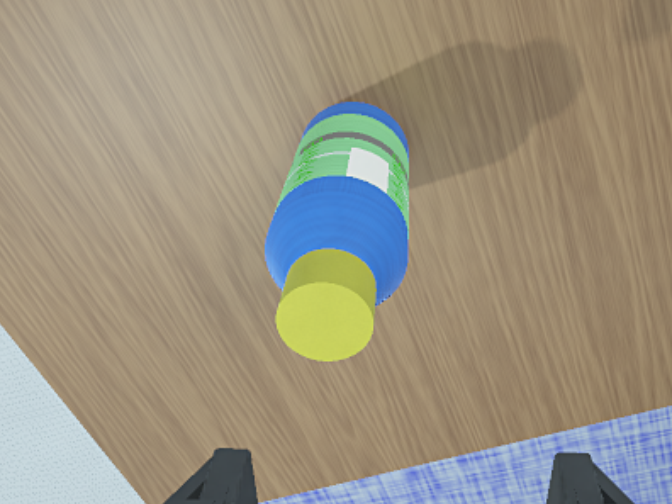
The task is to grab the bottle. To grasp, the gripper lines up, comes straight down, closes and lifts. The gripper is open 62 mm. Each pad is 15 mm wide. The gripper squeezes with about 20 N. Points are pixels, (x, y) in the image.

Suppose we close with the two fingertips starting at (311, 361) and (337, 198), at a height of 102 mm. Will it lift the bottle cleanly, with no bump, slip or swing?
Yes.
